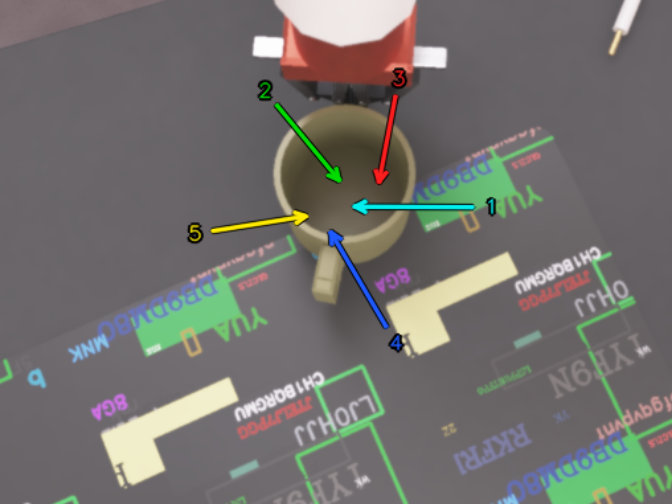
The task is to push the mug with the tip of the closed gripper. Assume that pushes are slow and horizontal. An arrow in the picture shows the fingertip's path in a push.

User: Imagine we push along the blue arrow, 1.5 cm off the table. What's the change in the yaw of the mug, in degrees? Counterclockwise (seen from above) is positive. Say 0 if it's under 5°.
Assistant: -44
